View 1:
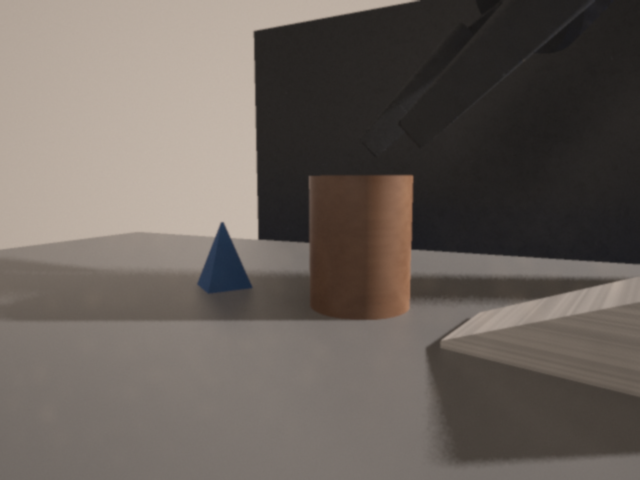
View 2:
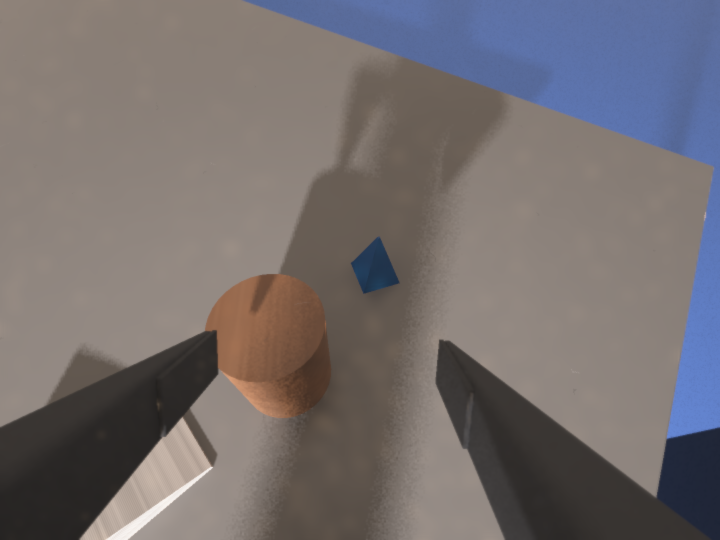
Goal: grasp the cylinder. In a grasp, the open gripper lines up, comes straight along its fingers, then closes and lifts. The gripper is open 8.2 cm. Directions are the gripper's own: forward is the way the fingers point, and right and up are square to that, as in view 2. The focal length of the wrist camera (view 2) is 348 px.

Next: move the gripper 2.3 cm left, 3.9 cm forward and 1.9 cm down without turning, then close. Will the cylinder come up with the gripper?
Yes
